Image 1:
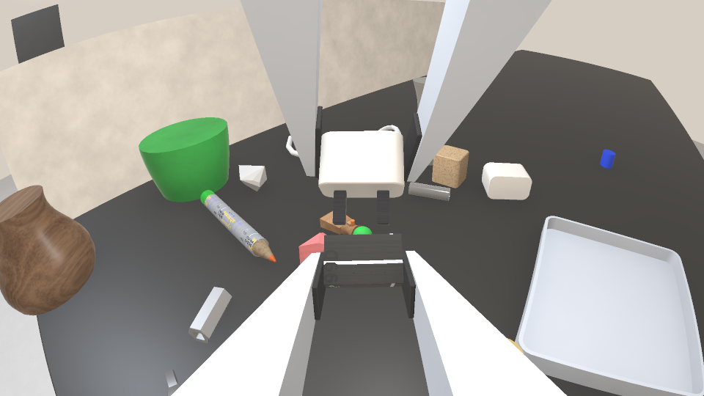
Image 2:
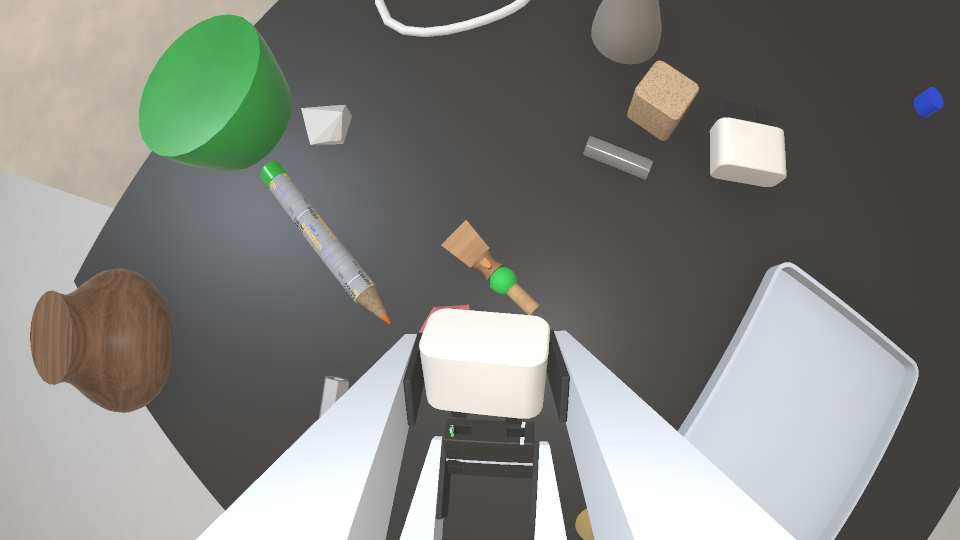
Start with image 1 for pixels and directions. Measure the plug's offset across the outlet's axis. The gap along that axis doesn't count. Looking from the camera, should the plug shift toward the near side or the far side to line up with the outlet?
Near side

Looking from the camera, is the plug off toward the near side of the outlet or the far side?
Far side

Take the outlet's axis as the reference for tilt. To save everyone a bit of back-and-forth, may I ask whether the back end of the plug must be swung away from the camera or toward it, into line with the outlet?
Away

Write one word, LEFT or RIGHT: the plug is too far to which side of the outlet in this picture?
LEFT

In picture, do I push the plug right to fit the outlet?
Yes

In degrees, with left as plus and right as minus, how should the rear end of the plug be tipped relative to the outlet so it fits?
+2°
